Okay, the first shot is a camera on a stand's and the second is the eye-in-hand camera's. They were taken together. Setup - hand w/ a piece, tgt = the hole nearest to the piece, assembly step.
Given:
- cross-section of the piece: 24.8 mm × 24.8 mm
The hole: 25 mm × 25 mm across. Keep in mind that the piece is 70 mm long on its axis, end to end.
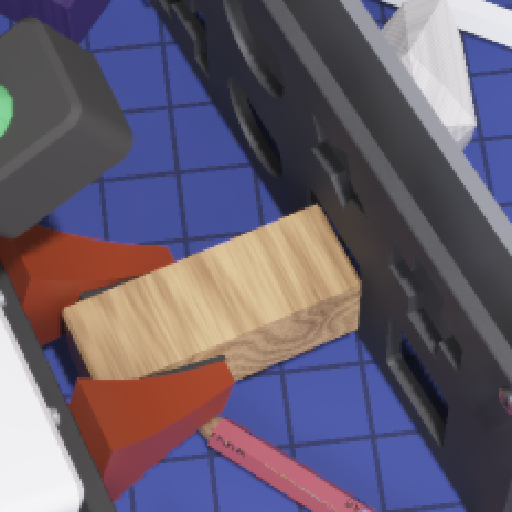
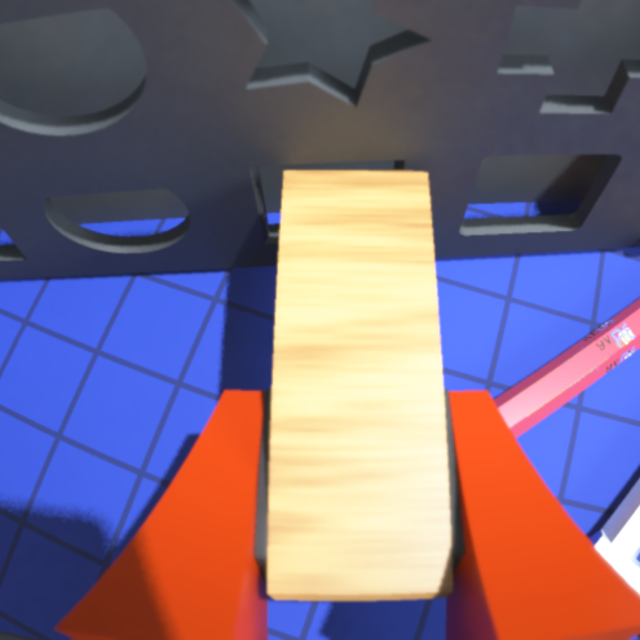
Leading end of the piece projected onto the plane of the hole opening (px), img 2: [353, 202]
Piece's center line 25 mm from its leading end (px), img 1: [249, 303]
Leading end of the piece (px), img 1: [339, 266]
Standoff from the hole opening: 1 mm
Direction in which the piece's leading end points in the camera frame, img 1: [0.91, -0.38, 0.20]
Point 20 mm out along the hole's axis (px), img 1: [263, 284]
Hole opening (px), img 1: [333, 250]
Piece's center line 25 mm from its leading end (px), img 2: [355, 329]
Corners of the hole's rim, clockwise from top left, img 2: [255, 169], [399, 163], [388, 235], [268, 241]
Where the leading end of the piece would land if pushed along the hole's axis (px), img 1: [342, 264]
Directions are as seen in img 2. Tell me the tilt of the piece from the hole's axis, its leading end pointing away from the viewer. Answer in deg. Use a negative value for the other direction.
0
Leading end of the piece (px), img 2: [354, 206]
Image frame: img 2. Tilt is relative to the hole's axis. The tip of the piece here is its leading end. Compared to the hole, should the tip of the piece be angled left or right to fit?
Left.
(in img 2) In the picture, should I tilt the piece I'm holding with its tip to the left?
Yes
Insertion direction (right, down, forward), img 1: [0.88, -0.43, 0.22]
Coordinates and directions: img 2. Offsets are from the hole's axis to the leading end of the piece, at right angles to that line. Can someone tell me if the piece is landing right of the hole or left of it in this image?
It's landing right of it.
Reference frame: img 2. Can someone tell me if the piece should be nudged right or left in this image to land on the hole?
It should be nudged left.
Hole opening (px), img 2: [328, 205]
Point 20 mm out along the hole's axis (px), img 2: [334, 300]
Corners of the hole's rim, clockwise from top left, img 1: [309, 188], [359, 266], [356, 311], [309, 235]
